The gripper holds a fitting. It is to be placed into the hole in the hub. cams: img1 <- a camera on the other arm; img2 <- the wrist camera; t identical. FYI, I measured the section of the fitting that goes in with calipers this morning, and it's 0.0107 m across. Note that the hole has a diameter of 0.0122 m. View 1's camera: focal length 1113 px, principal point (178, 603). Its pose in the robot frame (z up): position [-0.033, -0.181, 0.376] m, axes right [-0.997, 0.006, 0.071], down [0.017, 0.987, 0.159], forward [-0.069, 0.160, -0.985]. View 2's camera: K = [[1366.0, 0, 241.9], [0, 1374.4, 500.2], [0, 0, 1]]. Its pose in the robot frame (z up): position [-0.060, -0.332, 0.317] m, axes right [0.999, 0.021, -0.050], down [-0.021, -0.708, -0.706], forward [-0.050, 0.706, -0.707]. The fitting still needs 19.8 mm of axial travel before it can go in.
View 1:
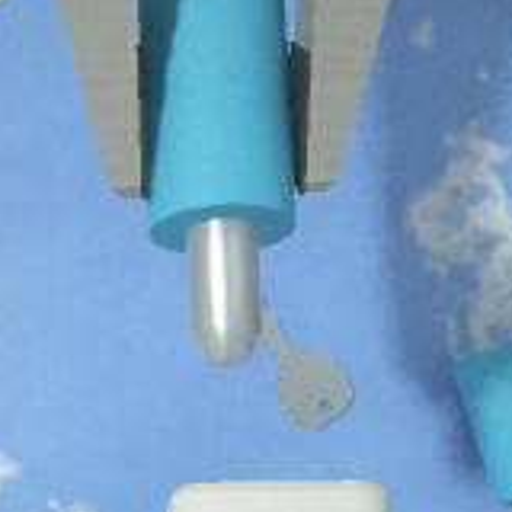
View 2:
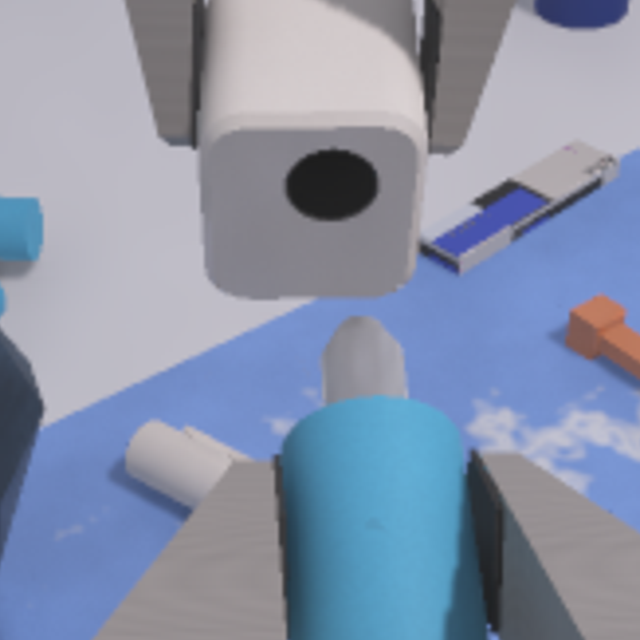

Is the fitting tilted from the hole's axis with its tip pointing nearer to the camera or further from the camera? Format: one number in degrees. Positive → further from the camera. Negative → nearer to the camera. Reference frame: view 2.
0
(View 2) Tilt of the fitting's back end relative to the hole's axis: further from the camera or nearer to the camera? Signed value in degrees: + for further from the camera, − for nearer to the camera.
0
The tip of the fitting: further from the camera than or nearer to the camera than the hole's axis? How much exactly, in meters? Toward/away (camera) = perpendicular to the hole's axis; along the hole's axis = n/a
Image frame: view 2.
0.0071 m further
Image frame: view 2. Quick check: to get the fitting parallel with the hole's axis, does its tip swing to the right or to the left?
right
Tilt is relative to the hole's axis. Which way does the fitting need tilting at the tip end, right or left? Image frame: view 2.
Right
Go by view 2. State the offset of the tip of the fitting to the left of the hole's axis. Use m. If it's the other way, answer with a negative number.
-0.0028
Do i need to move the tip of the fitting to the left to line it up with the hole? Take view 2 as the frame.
yes
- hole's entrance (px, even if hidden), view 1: (257, 489)
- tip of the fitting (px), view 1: (228, 364)
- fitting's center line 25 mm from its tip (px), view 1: (220, 199)
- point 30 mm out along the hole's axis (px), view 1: (254, 283)
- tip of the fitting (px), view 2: (359, 330)
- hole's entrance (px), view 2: (331, 186)
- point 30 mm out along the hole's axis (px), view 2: (338, 354)
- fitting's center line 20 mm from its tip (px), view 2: (370, 453)
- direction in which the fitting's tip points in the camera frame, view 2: [-0.02, -0.82, 0.58]
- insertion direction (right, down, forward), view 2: [0.01, -0.82, 0.58]
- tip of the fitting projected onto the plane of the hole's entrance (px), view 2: (353, 224)
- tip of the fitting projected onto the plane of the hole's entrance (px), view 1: (231, 495)
